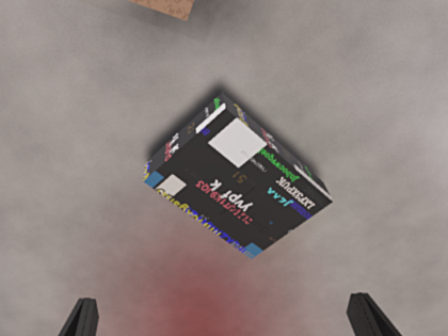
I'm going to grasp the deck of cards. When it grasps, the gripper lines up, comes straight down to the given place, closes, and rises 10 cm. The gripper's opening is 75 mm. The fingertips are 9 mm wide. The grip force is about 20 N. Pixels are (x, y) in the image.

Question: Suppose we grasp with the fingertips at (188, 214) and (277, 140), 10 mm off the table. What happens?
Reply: It's held firmly, and lifts cleanly.
